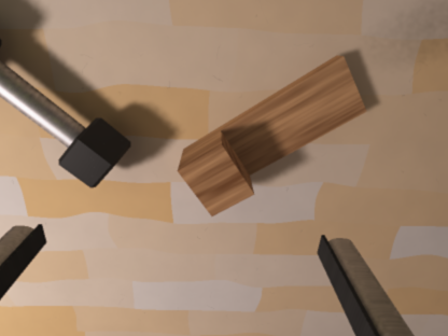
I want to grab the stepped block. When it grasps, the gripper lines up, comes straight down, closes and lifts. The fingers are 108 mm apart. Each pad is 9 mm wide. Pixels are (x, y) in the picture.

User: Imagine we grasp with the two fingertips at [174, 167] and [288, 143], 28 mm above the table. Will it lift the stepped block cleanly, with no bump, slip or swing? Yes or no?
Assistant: Yes
